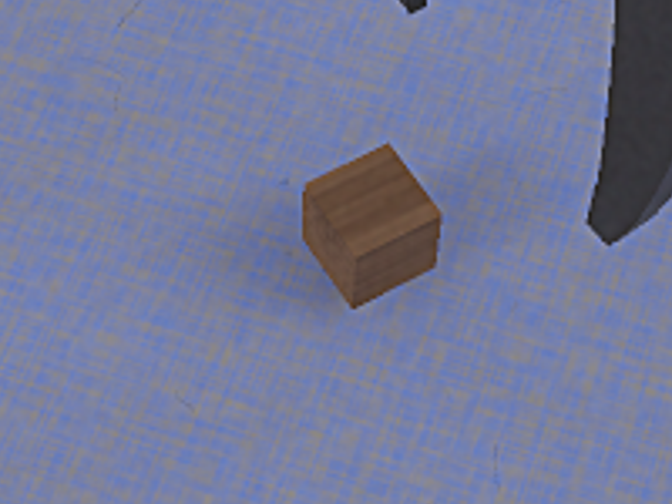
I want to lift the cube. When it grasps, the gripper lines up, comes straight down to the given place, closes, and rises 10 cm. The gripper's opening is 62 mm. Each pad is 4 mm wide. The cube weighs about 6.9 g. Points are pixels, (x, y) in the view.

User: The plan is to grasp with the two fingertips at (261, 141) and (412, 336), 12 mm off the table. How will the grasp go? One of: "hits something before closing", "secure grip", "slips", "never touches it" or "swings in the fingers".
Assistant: secure grip
